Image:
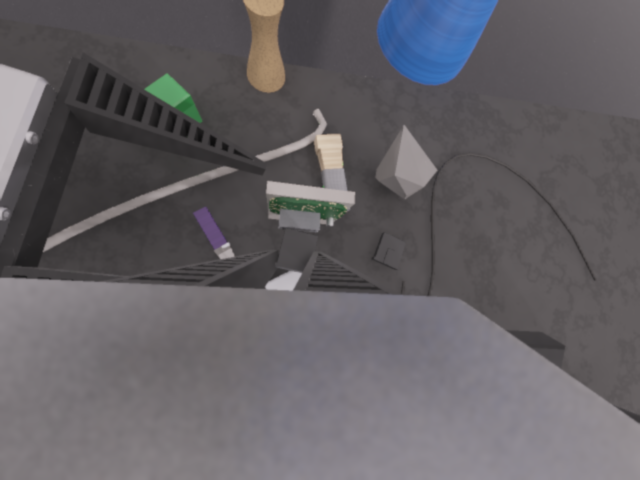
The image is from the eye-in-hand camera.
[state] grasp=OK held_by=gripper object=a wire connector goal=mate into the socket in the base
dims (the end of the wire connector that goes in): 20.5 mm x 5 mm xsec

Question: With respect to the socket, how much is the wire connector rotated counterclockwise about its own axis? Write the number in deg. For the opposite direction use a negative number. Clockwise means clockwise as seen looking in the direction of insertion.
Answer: -1
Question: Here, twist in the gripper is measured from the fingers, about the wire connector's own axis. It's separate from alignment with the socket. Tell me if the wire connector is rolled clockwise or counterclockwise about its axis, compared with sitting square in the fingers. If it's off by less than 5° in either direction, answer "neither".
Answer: clockwise
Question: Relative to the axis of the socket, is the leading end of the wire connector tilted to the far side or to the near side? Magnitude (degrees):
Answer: far side, 8°
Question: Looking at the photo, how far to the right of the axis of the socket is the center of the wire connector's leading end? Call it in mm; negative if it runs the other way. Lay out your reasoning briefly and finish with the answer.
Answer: Leading end at (301,232), socket at (298,229)
Gap along the axis ≈ 2.2 mm
Pushed straight in, it lands at (301,229)
Its miss has a component of 3.0 px right
Scale that way ≈ 1.62 px/mm
Offset = 3.0 / 1.62 = 1.9 mm
=> 1.9
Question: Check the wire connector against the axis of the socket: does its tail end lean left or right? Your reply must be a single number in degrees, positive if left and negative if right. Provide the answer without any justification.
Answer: 8
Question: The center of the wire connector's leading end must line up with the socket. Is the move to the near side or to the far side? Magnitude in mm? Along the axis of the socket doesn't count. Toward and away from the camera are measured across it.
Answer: Hard to tell from this view: probably between 11.0 mm to the near side and 3.0 mm to the far side. I'd look again from closer, or from another side.
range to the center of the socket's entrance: 14.9 cm
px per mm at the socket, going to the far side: 0.3
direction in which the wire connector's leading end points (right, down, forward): [0.19, -0.93, 0.30]
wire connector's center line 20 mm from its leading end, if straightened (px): (299,265)
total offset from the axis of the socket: 2.2 mm
